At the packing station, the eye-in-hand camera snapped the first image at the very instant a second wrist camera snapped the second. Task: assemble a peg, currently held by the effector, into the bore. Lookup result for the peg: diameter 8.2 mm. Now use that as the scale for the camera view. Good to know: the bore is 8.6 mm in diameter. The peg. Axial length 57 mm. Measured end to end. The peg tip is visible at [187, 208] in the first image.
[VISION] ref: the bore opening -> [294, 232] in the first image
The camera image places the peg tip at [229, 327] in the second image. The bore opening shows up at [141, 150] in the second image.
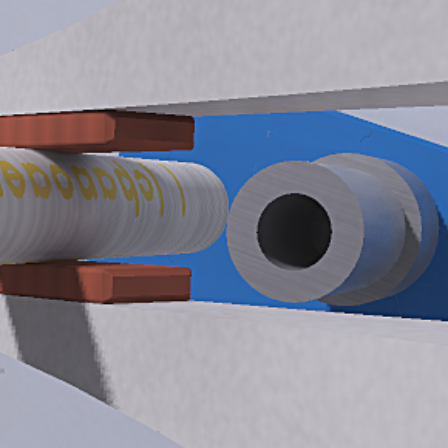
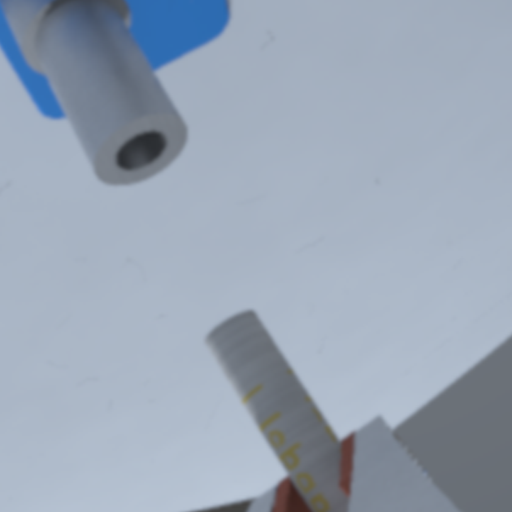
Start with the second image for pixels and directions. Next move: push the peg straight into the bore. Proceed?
Not yet. Tilt the peg's rear end 4.8 degrees toward the viewer, pivoting on its tip. Move the peg 1.5 mm to the right and 3.1 mm toward the viewer. Then guide it straight in.
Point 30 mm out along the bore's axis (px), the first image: [213, 235]
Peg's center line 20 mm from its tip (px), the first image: [85, 206]
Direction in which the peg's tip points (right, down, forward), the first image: [0.41, -0.11, 0.91]
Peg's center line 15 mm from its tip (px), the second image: [288, 418]
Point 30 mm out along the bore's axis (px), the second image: [234, 312]
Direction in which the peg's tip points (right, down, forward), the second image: [-0.54, -0.73, 0.42]
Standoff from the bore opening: 30.2 mm
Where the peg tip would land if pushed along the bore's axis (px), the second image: [138, 165]
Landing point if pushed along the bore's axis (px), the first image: [272, 210]
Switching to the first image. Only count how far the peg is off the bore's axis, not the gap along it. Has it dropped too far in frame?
No
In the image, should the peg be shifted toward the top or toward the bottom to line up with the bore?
Toward the bottom
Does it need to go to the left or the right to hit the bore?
right
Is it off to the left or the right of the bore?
left
